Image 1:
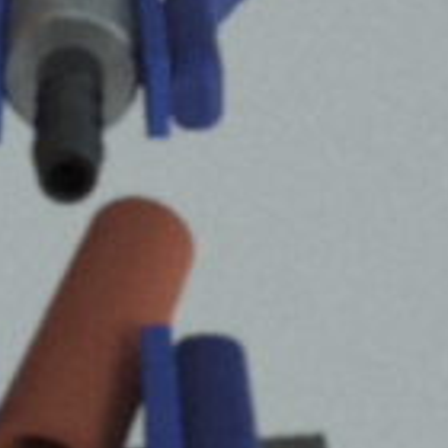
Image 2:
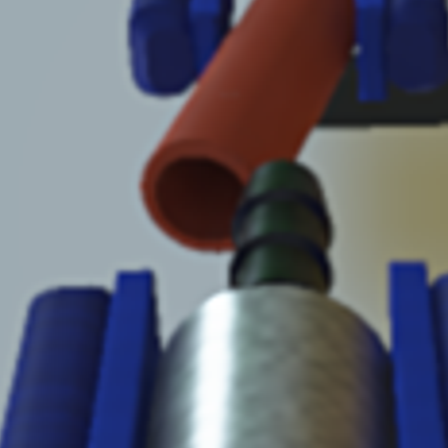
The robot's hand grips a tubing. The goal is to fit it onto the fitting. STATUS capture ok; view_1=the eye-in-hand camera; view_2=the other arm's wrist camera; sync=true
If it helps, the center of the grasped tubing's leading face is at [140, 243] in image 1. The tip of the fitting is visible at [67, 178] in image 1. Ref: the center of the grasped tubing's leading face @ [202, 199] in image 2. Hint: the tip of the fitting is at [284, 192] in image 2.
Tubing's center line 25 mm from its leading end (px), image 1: [67, 416]
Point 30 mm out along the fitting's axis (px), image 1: [61, 375]
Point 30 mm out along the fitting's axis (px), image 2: [292, 4]
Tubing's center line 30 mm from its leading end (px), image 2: [306, 20]
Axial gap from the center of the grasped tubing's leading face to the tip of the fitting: 5.5 mm
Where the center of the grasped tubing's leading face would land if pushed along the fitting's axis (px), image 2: [197, 240]
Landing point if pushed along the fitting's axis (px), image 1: [139, 212]
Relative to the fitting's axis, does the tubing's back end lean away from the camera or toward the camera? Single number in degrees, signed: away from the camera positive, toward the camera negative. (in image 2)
-2
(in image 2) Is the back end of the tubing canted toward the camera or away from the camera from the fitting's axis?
Toward
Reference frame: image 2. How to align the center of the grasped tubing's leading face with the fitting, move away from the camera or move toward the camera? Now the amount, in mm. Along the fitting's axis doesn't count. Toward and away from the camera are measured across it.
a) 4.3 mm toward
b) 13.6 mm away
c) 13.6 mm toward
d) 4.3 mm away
a
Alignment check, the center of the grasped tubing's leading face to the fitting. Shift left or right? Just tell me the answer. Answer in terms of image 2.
Right
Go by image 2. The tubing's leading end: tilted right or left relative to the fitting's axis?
Left
